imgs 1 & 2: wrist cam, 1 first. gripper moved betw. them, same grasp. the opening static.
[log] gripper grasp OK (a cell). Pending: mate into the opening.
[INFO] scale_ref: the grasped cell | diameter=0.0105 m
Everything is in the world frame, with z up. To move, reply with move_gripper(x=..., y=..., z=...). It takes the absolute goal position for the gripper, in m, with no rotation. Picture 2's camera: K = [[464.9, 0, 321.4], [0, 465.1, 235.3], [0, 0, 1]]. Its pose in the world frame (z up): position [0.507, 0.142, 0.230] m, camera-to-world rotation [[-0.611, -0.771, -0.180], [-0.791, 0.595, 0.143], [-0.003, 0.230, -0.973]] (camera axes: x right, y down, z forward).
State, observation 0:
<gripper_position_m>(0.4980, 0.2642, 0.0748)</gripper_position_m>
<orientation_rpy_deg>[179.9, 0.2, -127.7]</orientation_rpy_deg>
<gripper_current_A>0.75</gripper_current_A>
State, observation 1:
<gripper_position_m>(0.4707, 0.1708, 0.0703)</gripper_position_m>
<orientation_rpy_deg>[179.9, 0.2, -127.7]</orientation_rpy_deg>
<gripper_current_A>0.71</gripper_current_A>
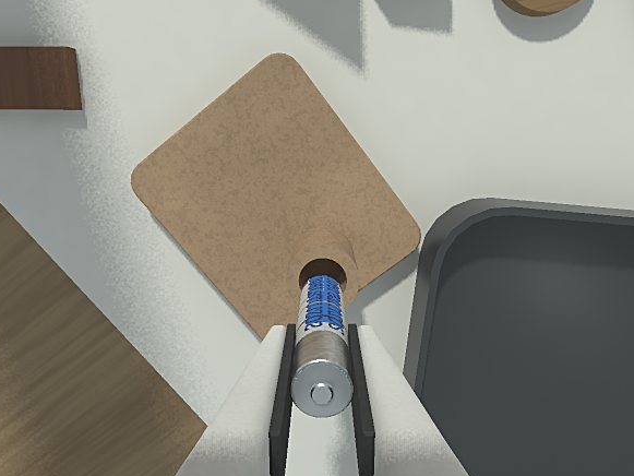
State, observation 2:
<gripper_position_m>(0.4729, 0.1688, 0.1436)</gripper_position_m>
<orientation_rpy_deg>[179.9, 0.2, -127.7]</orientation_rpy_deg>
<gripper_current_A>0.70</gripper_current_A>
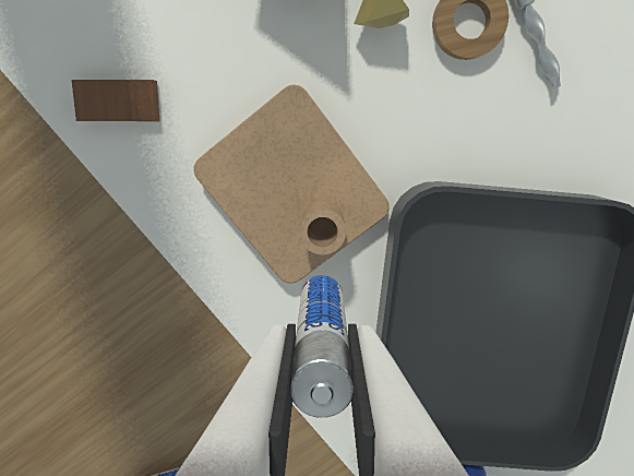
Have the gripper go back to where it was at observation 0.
move_gripper(x=0.4980, y=0.2642, z=0.0748)
